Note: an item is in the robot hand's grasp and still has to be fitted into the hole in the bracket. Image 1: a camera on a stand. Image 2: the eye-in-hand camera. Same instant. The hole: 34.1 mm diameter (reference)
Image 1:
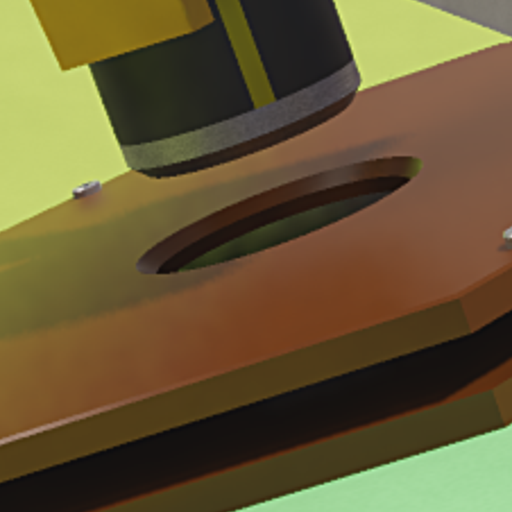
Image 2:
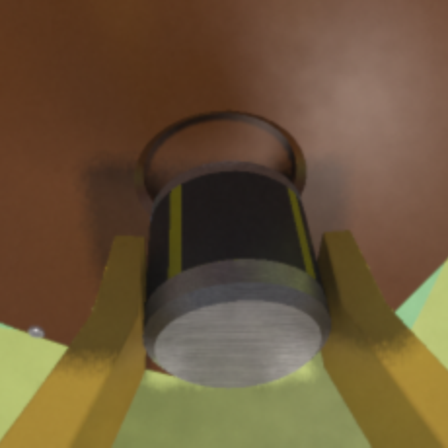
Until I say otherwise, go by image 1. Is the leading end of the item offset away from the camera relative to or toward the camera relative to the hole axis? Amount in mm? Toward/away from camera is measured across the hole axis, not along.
toward, 1 mm
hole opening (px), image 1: (278, 213)
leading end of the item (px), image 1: (249, 137)
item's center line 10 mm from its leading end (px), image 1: (221, 61)
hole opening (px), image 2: (221, 182)
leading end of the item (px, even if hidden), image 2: (226, 213)
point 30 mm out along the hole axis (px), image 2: (229, 286)
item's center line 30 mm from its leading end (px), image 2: (236, 331)
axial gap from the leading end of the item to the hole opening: 10 mm
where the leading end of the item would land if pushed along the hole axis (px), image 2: (223, 181)
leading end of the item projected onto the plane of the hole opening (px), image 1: (278, 214)

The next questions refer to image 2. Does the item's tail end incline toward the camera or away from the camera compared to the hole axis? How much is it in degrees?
0.0°
